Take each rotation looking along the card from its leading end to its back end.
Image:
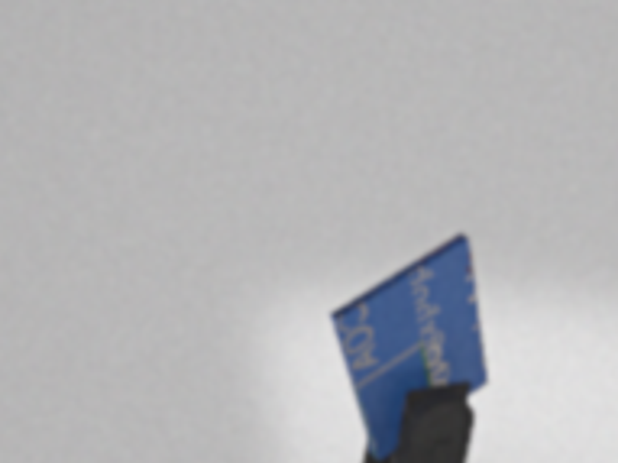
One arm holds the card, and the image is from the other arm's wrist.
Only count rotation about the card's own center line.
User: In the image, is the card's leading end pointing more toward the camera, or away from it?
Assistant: Toward

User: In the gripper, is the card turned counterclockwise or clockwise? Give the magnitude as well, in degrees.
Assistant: Counterclockwise, 13.2°

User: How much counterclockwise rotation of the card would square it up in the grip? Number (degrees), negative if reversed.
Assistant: -13.2
